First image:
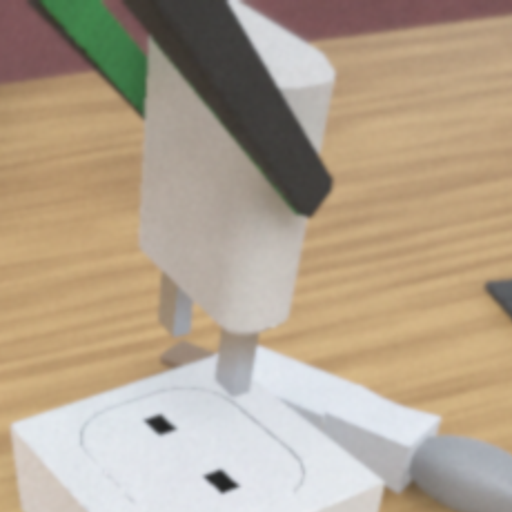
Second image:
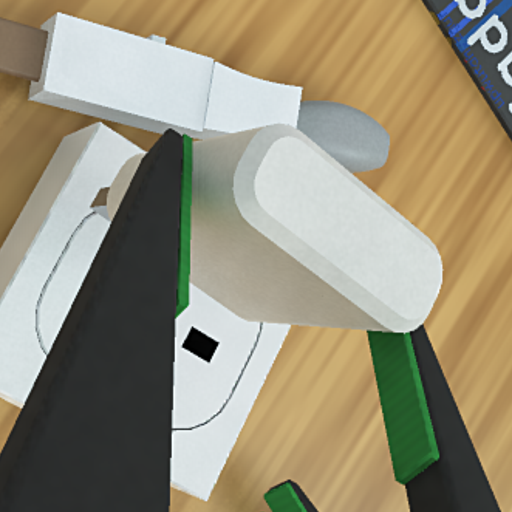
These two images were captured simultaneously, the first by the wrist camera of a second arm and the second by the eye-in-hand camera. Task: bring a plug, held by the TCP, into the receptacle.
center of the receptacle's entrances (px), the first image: (189, 452)
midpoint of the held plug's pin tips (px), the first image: (201, 357)
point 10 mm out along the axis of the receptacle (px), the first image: (191, 407)
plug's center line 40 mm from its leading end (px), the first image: (226, 142)
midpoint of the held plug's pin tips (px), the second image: (155, 242)
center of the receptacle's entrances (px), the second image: (154, 317)
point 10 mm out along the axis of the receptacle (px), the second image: (176, 318)
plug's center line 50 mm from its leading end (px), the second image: (323, 232)
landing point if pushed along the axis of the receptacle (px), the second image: (131, 244)
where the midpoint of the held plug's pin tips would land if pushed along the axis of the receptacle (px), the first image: (199, 410)
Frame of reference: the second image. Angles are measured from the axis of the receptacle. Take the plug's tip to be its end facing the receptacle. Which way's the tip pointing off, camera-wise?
Toward the camera.
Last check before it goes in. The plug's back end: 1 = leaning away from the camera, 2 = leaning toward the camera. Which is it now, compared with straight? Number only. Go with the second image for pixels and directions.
1
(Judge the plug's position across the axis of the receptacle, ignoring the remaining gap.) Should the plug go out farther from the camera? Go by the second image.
Yes
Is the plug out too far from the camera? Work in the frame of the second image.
No
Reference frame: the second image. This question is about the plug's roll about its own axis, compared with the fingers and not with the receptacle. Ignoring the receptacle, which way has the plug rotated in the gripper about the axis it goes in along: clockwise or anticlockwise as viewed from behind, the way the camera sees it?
clockwise
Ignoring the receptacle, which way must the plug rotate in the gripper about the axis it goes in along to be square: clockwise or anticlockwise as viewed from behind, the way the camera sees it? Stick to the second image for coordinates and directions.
anticlockwise
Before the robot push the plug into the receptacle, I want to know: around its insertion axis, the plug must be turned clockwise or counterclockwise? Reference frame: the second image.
Counterclockwise
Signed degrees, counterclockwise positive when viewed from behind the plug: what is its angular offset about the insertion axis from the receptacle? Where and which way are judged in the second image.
-2.0
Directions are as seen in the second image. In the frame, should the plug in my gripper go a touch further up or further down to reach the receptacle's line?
down
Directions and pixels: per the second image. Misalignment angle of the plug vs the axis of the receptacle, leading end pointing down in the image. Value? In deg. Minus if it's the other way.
-1.0
